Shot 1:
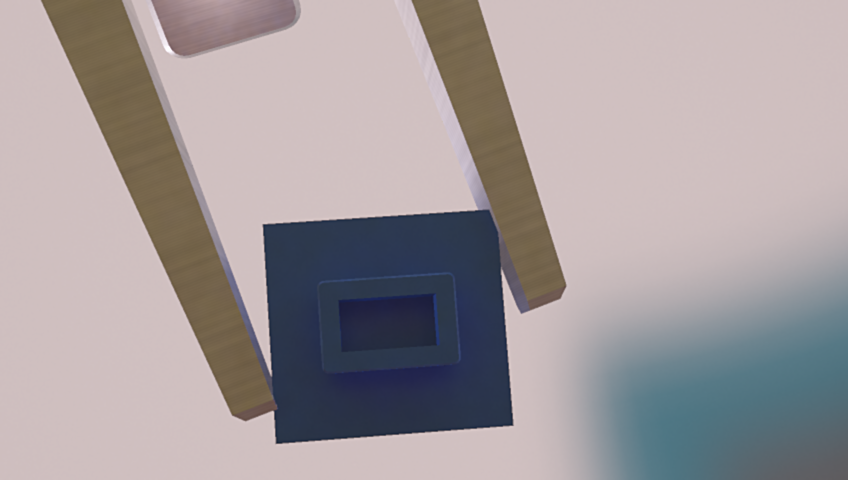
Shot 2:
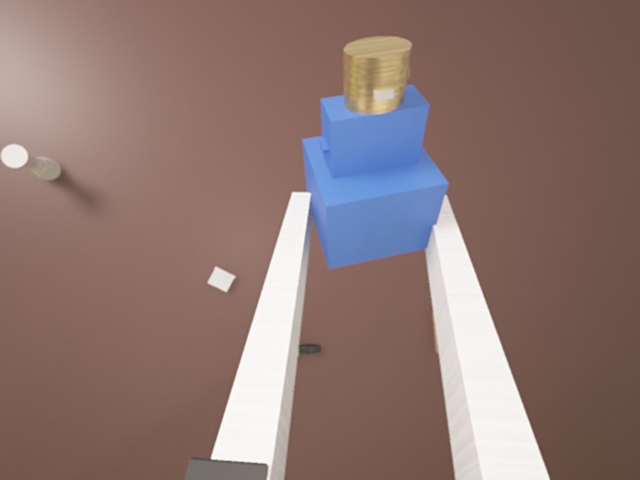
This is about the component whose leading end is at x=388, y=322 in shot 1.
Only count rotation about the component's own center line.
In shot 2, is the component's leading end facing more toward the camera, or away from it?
away

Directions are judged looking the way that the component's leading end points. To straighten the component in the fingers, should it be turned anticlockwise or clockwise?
clockwise

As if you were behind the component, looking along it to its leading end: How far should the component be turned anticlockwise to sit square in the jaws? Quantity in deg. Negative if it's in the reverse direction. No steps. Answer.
-17.0

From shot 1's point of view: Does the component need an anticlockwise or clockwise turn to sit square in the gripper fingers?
anticlockwise

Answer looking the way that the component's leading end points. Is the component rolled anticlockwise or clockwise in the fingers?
anticlockwise
